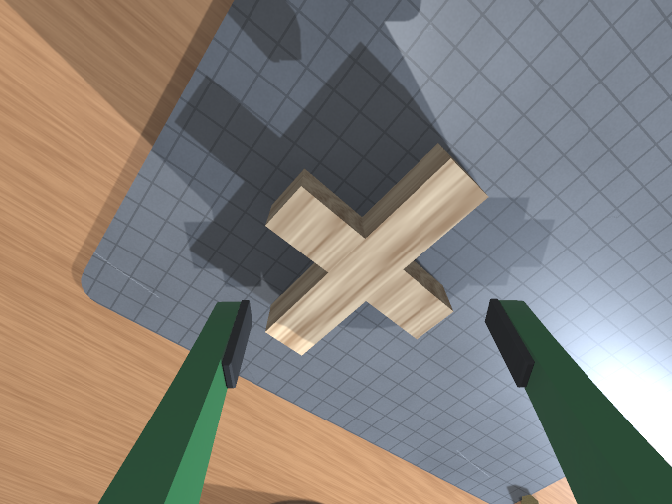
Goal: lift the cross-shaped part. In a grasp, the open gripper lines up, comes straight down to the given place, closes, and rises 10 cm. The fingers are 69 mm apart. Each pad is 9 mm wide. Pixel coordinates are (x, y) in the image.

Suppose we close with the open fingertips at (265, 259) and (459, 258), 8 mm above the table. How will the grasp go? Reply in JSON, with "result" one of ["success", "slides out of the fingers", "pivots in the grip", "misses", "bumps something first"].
{"result": "success"}
